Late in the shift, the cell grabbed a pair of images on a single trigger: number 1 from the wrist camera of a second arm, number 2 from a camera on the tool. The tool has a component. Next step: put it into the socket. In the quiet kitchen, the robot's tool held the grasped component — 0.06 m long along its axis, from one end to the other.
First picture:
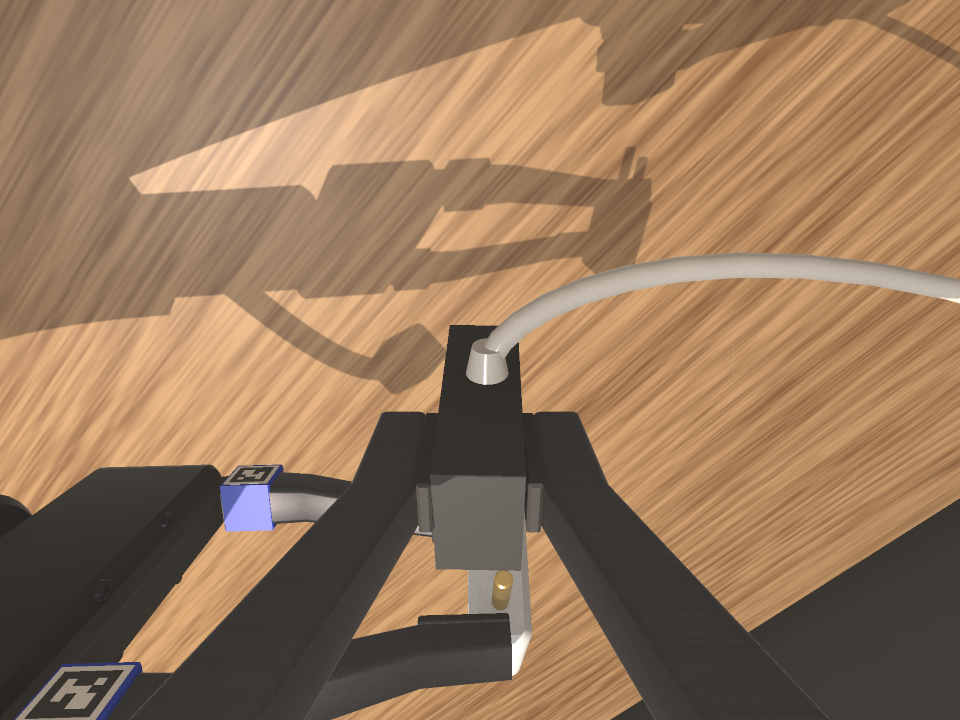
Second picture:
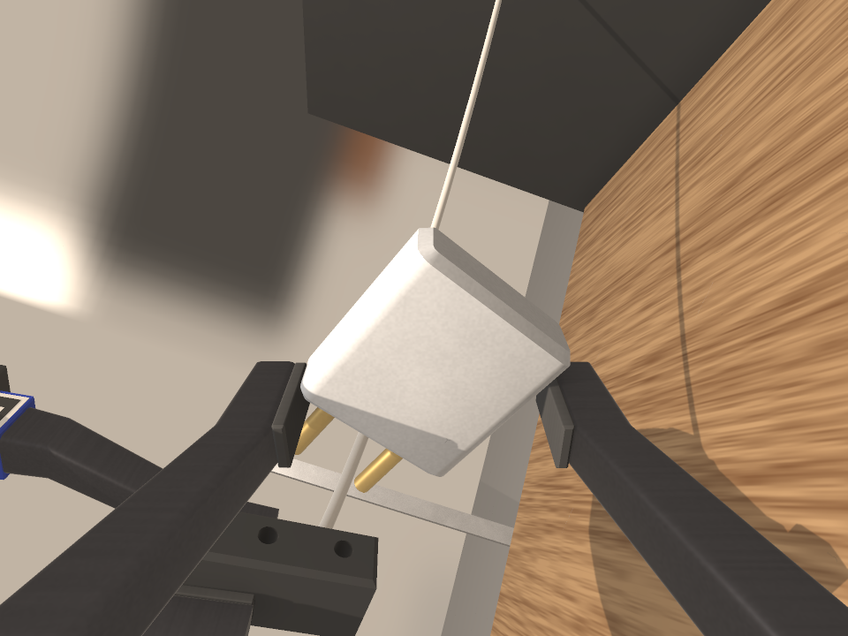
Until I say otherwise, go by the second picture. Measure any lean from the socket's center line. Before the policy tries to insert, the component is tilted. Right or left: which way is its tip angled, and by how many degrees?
Left, 20.5 degrees
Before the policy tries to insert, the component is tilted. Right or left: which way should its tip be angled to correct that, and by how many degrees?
Right, 20.5 degrees
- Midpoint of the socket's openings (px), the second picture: (306, 542)
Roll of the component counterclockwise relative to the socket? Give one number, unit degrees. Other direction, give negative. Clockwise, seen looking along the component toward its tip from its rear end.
-2.6
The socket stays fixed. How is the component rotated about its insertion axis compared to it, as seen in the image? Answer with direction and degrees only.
clockwise 2.6 degrees
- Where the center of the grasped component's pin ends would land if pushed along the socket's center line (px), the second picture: (306, 529)
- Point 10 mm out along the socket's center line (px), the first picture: (486, 497)
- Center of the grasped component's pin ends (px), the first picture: (502, 537)
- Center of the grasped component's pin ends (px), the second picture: (327, 467)
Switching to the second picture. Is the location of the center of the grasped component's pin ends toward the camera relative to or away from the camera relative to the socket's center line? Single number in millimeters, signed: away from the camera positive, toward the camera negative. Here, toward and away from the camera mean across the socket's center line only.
3.6
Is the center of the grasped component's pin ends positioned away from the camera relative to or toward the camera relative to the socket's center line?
Away
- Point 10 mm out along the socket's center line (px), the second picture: (315, 515)
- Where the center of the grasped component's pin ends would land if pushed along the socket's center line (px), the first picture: (504, 465)
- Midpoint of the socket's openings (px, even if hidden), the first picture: (486, 464)
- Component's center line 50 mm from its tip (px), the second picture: (467, 325)
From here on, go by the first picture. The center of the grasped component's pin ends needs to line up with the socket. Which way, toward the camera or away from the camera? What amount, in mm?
Away, 0.4 mm
